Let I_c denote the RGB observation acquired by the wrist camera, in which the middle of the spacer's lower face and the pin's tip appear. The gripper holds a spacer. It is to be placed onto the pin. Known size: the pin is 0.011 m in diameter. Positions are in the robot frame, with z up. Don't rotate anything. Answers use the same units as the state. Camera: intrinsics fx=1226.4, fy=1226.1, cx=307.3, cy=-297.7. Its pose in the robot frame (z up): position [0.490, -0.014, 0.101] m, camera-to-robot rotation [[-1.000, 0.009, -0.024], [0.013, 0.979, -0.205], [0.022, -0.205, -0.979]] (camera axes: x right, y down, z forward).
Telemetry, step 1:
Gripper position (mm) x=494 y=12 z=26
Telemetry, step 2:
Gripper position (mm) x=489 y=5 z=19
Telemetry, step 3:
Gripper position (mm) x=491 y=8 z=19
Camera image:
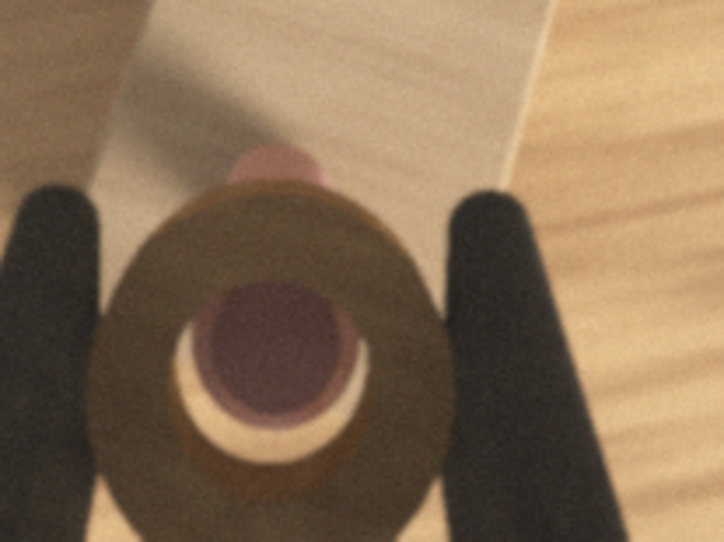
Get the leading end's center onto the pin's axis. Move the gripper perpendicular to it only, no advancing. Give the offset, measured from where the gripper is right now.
x=0 y=0 z=0
